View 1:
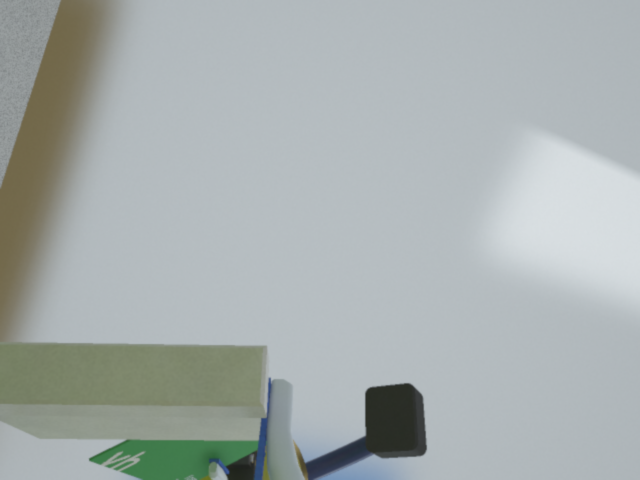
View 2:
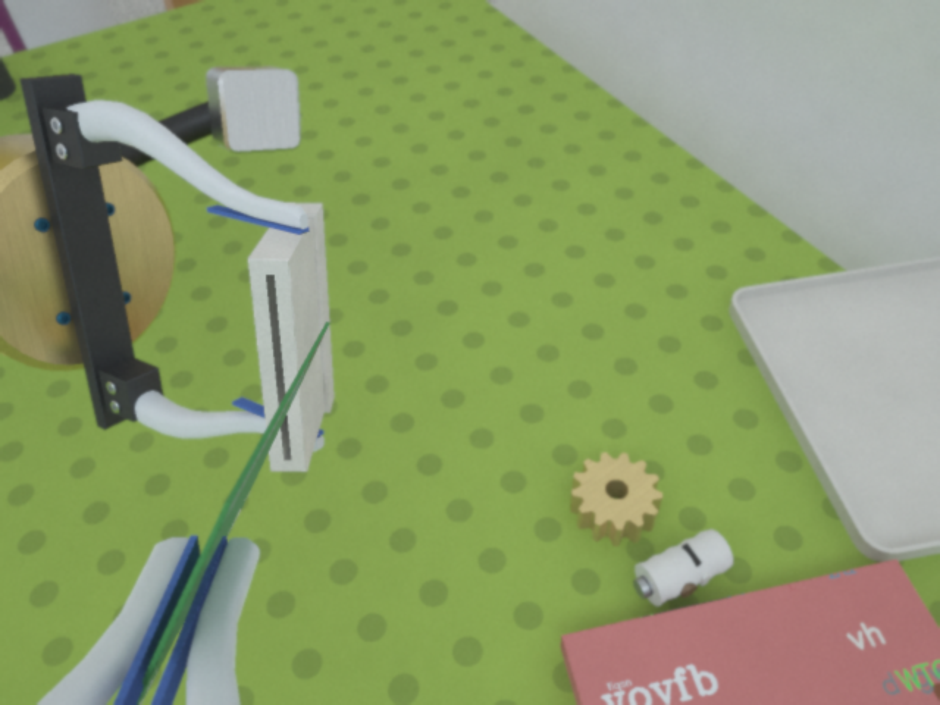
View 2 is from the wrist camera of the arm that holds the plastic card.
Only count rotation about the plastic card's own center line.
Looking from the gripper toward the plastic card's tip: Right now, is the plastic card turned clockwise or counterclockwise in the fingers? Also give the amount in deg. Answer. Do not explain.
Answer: 26° clockwise
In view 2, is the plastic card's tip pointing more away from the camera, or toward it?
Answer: Away
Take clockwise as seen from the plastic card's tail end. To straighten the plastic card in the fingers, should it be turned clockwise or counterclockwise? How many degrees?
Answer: 26° counterclockwise
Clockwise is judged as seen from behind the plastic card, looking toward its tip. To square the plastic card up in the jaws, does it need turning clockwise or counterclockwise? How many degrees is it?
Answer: 26° counterclockwise
